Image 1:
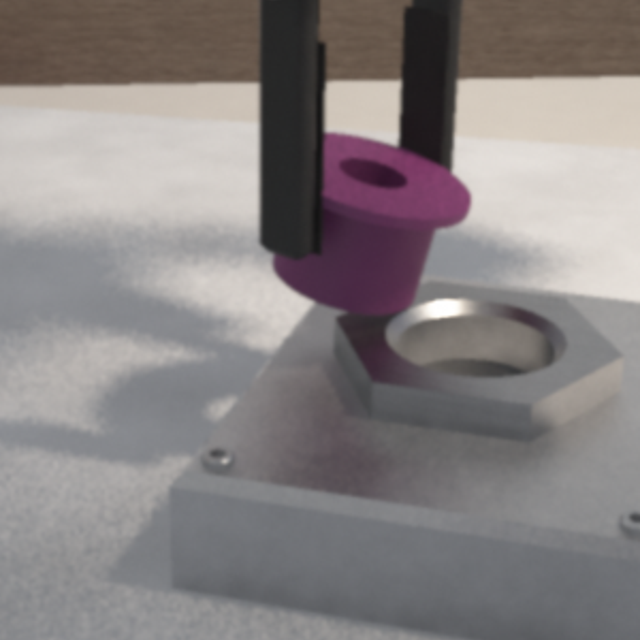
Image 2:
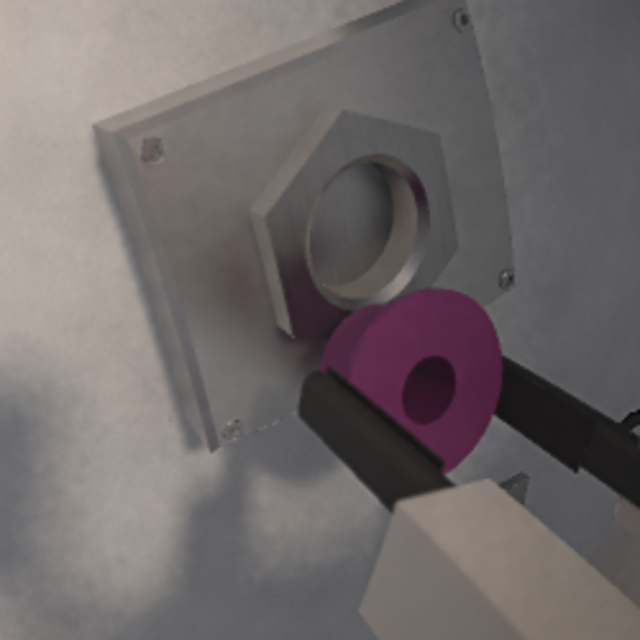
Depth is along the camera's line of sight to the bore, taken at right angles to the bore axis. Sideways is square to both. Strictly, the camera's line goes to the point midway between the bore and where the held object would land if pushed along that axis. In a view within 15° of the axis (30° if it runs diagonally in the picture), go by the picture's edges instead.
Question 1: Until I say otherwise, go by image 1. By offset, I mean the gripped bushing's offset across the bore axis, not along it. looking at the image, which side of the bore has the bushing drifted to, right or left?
left
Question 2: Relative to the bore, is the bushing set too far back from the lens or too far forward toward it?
Too far back from the lens, 12.4 mm.
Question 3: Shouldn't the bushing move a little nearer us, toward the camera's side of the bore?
Yes
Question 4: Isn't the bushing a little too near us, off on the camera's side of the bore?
No
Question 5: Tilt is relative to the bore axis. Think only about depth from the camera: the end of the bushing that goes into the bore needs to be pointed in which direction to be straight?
Toward the camera
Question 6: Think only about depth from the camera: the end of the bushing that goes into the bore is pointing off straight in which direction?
Away from the camera
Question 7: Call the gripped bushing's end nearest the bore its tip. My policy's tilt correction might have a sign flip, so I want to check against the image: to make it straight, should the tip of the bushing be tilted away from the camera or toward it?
The tip should be tilted toward the camera.
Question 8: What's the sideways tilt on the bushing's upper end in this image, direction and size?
Right, 13°
